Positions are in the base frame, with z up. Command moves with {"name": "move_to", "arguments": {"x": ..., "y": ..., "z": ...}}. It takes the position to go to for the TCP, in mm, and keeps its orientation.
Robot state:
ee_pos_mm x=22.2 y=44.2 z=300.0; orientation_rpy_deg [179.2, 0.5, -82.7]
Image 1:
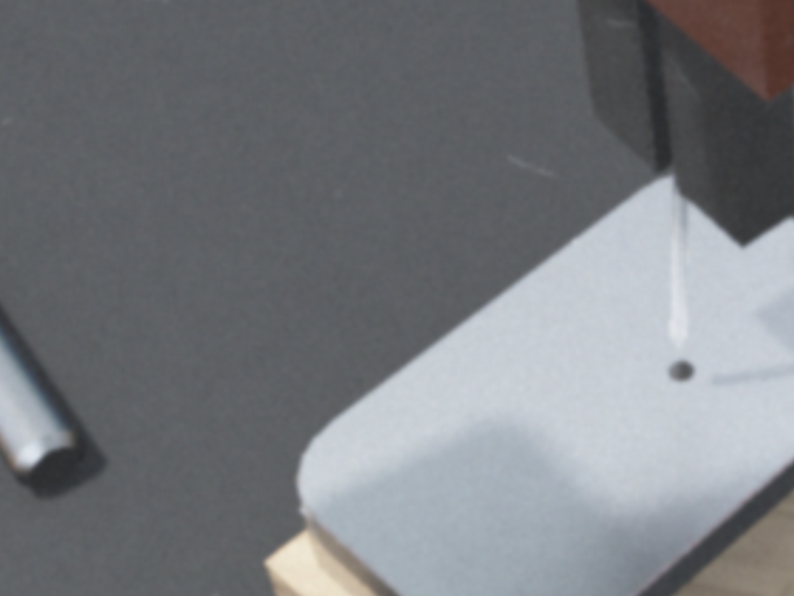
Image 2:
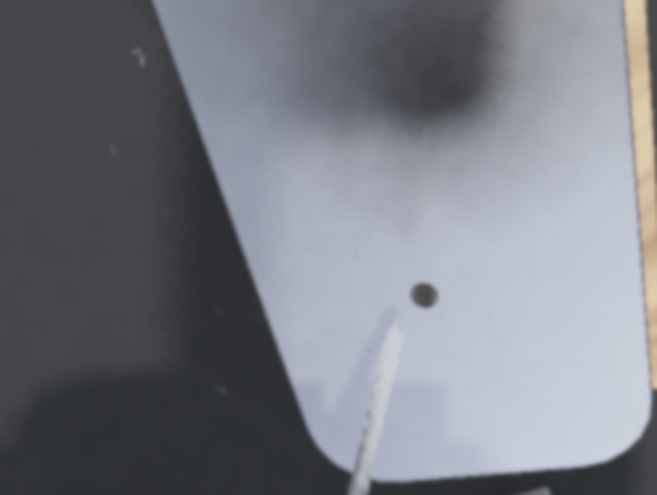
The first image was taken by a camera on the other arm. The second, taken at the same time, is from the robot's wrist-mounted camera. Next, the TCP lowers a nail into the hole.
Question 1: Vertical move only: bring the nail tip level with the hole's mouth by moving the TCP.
{"name": "move_to", "arguments": {"x": 22.2, "y": 44.2, "z": 291.2}}
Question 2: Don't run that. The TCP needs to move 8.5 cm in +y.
{"name": "move_to", "arguments": {"x": 22.2, "y": 129.2, "z": 300.0}}
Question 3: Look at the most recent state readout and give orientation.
[179.2, 0.5, -82.7]
